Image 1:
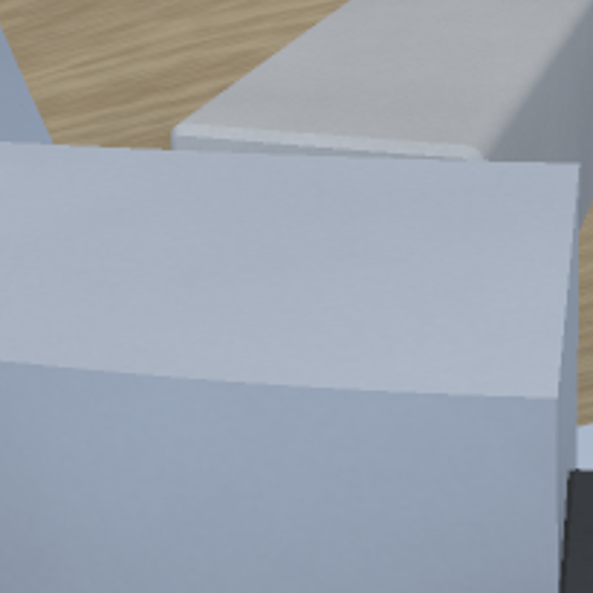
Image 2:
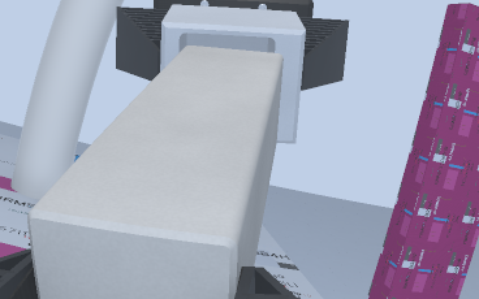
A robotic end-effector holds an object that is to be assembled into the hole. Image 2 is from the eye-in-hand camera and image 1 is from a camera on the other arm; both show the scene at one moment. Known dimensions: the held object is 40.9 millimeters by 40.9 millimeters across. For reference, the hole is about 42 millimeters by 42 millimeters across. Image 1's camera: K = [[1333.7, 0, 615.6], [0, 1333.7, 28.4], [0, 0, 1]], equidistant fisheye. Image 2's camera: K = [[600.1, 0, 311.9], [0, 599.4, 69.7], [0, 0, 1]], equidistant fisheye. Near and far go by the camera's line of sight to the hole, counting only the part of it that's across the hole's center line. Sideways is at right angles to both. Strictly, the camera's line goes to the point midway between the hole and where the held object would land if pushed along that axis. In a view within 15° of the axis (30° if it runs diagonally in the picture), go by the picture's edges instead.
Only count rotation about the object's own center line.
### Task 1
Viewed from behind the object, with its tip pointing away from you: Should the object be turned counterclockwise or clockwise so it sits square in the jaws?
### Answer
Counterclockwise
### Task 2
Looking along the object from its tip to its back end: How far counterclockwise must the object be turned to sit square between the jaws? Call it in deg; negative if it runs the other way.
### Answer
-4
